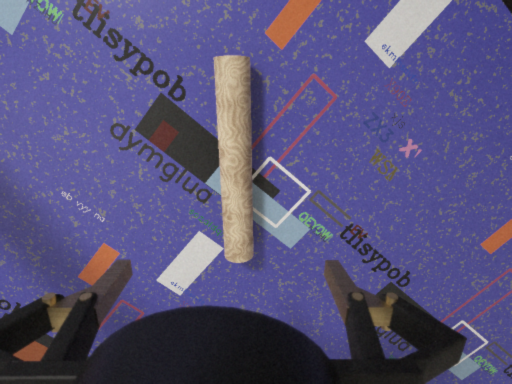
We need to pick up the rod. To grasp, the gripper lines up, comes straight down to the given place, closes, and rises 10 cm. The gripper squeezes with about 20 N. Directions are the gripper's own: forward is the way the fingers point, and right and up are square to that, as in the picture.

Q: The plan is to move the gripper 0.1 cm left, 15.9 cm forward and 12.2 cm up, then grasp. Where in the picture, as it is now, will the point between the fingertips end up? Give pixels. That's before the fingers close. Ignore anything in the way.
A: [237, 56]

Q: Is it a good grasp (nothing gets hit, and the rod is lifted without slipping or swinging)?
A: Yes.

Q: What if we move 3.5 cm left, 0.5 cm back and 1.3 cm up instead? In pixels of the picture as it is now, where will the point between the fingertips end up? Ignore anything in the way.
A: [159, 251]

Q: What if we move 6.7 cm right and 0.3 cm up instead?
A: [352, 263]

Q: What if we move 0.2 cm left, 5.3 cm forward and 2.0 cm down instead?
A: [231, 249]

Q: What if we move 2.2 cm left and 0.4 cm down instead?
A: [188, 274]

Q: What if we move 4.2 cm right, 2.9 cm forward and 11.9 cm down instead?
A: [288, 376]

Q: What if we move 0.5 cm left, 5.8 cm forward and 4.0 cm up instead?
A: [226, 168]

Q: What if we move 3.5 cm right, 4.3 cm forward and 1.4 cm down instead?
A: [282, 248]
